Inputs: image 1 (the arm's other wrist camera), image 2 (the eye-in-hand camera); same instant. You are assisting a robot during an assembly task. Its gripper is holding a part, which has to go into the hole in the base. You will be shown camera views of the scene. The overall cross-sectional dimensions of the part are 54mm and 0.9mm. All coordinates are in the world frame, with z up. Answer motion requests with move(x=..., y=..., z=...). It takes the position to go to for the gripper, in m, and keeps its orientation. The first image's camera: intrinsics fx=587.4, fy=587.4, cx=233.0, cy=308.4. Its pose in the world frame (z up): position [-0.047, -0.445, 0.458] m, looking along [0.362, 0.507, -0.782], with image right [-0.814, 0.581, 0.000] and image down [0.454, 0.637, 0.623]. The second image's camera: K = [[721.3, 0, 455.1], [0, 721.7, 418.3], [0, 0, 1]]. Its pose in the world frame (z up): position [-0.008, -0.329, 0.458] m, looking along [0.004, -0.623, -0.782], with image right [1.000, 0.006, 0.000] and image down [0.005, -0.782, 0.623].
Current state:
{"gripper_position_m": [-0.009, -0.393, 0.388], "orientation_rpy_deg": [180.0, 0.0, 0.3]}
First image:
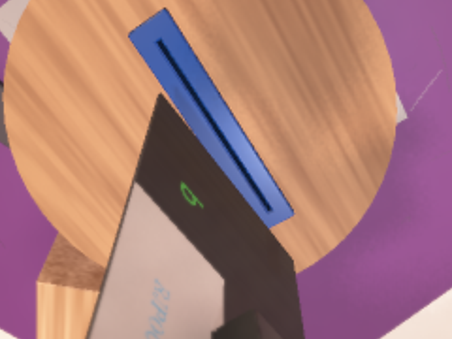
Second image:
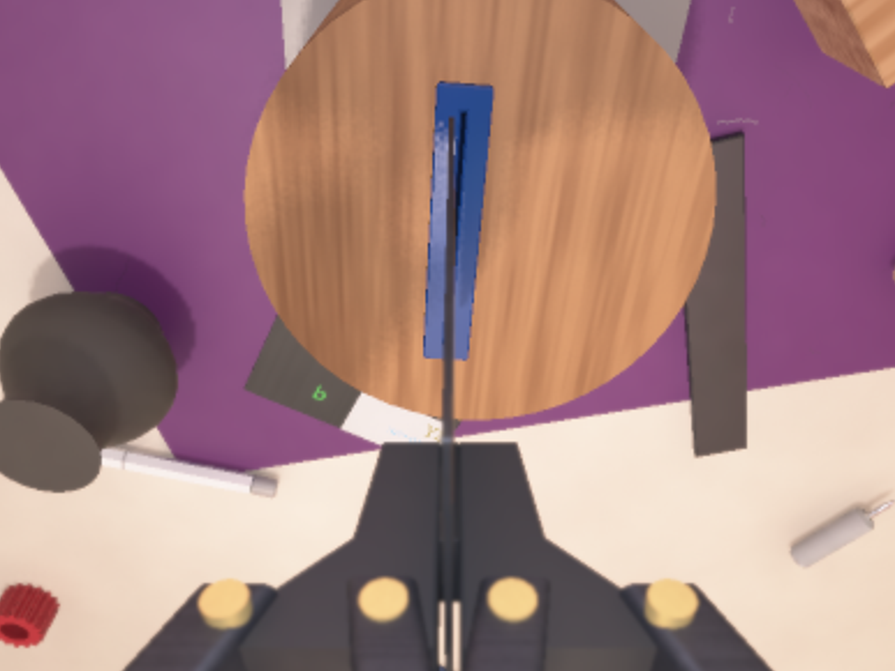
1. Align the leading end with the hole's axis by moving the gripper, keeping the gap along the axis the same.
move(x=-0.009, y=-0.398, z=0.388)

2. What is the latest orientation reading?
[180.0, 0.0, 0.3]
